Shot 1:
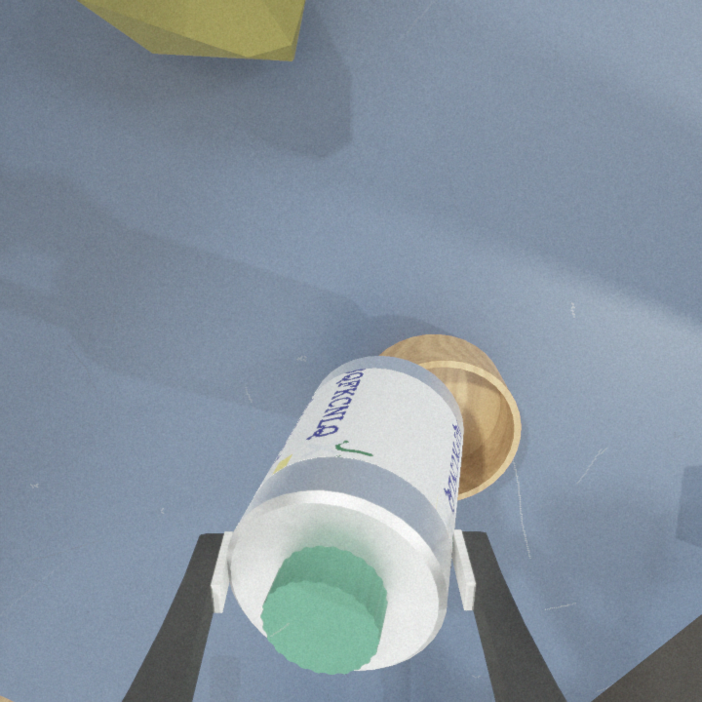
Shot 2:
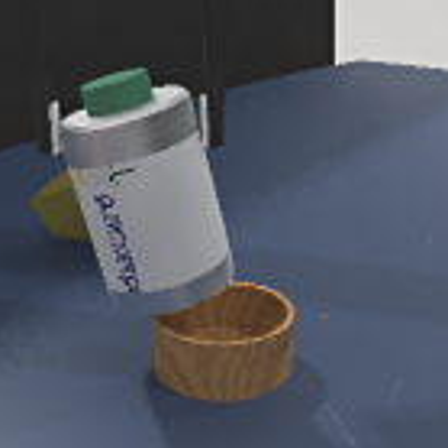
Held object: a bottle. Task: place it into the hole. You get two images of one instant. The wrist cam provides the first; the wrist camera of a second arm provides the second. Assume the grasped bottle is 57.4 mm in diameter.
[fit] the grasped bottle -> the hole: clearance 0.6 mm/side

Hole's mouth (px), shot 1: (439, 435)
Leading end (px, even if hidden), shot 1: (385, 424)
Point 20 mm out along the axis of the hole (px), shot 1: (447, 463)
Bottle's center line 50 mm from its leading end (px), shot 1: (359, 506)
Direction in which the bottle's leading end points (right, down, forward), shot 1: [0.21, -0.39, 0.90]
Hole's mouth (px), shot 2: (223, 310)
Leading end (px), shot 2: (174, 286)
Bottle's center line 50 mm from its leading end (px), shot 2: (143, 183)
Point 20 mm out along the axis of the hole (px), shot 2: (222, 268)
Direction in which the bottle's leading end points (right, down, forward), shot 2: [0.26, 0.86, 0.43]
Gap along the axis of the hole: 0.0083 m
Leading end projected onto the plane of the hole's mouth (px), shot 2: (174, 302)
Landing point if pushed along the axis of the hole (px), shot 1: (384, 413)

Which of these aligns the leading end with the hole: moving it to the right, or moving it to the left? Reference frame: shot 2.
Right

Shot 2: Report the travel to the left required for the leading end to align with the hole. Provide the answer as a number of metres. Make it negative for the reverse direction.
-0.0219

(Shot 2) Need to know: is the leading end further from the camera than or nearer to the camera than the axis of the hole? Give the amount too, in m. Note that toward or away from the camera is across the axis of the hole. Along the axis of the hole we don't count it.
Further, 0.0091 m

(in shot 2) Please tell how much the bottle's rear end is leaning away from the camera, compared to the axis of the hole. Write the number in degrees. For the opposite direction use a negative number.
-1

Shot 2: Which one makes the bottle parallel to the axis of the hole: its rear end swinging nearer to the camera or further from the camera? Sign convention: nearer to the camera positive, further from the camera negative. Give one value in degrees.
-1
